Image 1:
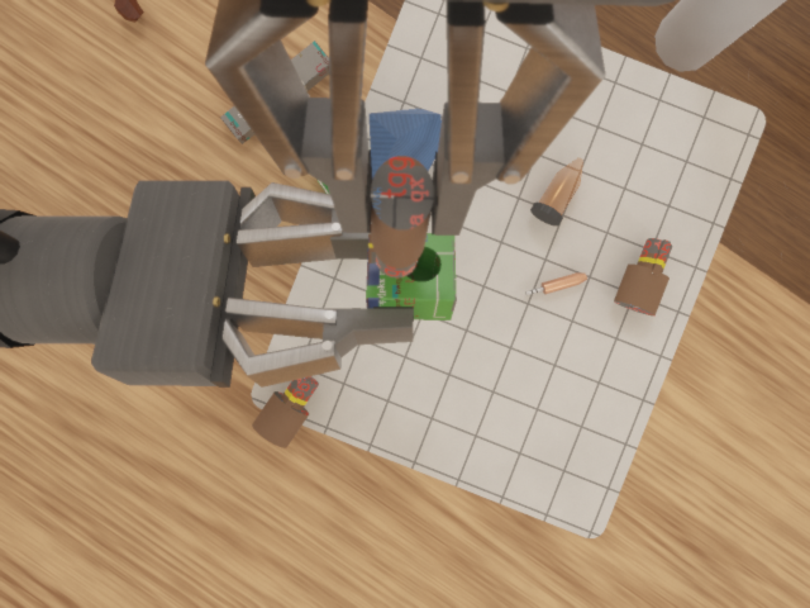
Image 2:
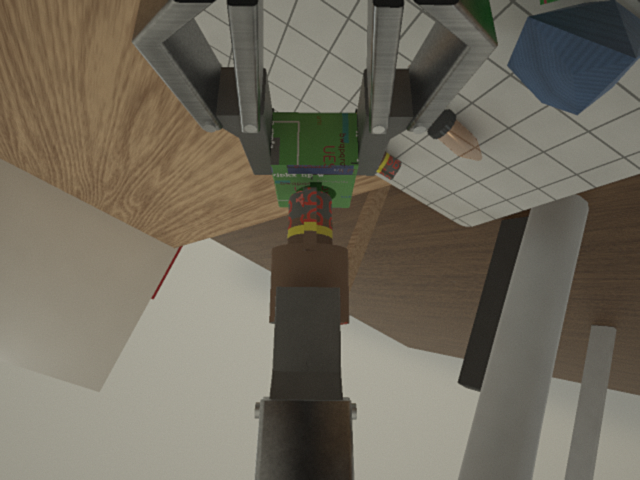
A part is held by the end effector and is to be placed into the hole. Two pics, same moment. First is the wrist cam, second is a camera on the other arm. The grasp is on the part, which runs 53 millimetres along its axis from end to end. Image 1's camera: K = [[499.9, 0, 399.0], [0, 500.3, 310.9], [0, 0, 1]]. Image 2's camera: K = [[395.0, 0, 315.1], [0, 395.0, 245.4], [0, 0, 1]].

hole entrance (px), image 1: (421, 263)
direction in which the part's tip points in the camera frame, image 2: [0.01, -0.96, 0.28]
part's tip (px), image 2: (310, 198)
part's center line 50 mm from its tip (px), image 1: (402, 195)
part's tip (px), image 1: (396, 260)

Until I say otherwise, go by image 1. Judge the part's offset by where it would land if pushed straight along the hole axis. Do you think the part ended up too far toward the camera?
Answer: Yes
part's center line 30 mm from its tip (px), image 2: (309, 267)
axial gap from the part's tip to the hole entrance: 7.7 mm
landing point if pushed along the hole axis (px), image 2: (310, 182)
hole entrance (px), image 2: (315, 194)
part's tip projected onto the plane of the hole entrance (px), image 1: (396, 267)

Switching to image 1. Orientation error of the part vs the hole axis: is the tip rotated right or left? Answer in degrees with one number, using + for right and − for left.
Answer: -2

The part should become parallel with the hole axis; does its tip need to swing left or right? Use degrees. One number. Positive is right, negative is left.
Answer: 2
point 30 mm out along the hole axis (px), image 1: (425, 230)

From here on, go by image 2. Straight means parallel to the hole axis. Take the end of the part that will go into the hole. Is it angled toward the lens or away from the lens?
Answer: Toward the lens

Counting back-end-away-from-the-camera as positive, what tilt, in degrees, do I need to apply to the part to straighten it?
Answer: -2 degrees
